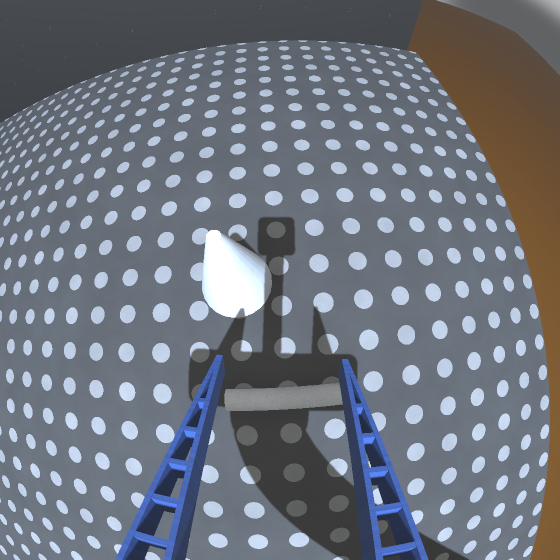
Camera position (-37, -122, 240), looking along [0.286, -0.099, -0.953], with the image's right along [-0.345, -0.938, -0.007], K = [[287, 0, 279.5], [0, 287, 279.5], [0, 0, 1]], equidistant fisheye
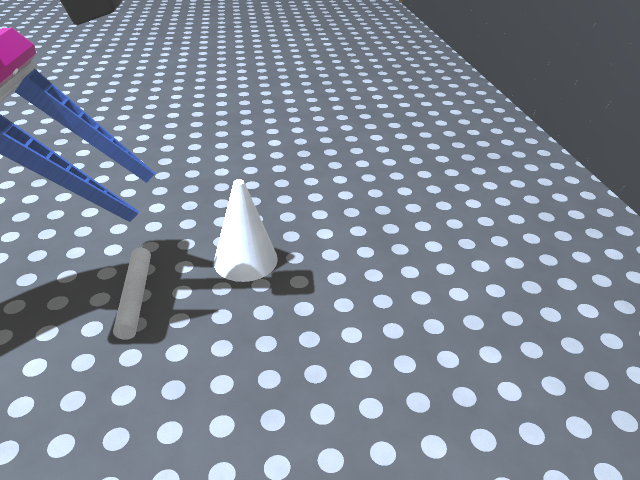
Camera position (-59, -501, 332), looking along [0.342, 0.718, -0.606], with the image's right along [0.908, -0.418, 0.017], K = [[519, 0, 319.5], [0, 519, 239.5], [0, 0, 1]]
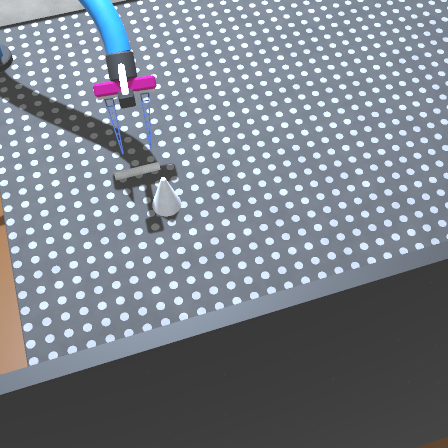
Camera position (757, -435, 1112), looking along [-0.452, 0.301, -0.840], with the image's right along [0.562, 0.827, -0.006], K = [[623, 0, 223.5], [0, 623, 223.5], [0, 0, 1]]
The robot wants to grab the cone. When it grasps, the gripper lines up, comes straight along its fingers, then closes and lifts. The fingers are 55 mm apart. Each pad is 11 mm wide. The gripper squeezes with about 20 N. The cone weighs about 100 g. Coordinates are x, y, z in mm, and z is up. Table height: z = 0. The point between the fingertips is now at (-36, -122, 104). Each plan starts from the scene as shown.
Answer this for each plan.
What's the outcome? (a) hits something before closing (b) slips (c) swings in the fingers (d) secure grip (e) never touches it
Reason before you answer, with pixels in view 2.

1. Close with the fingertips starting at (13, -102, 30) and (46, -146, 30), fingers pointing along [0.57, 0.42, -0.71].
Open fingertips: (207, 240) and (255, 258)
Their height above the table: 30 mm
Way in: clear.
The fingers overlap it by 4 mm from their tips.
They meet a corner or a slope.
That's too steep for friction to hold.
Answer: b

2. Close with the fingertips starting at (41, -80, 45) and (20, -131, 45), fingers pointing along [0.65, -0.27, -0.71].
Open fingertips: (228, 209) and (222, 243)
Their height above the table: 45 mm
Way in: clear.
The fingers overlap it by 5 mm from their tips.
They meet a corner or a slope.
That's too steep for friction to hold.
Answer: b

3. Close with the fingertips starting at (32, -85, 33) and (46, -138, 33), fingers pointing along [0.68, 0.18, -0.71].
Open fingertips: (221, 223) and (252, 250)
Their height above the table: 33 mm
Way in: clear.
The fingers overlap it by 19 mm from their tips.
Width at the pads: 40 mm
Once gripped, the pads press on it about 25° from head-on.
Weight: about 100 g
Center of mass: (243, 239)
The pads can hold that.
Answer: d

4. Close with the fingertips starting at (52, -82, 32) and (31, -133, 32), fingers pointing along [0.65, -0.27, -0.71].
Open fingertips: (240, 218) and (235, 253)
Their height above the table: 32 mm
Way in: clear.
The fingers overlap it by 21 mm from their tips.
Width at the pads: 42 mm
Once gripped, the pads press on it about 25° from head-on.
Weight: about 100 g
Center of mass: (243, 239)
The pads can hold that.
Answer: d

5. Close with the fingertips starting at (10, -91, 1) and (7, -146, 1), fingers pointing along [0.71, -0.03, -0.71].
Open fingertips: (204, 258) and (217, 293)
Their height above the table: 1 mm
Way in: a finger hits the table at (211, 297).
Answer: a
